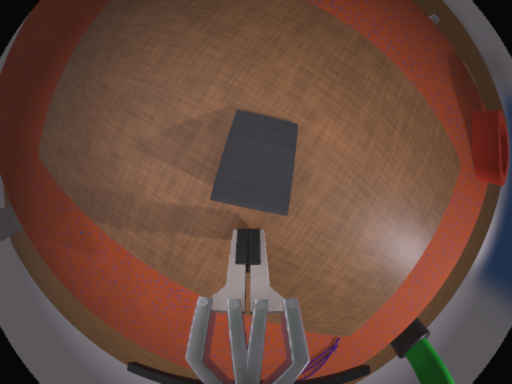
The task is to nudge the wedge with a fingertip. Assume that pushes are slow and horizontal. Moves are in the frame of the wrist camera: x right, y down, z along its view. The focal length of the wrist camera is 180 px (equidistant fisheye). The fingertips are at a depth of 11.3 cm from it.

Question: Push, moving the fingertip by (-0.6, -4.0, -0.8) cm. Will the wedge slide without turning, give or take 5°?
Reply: No
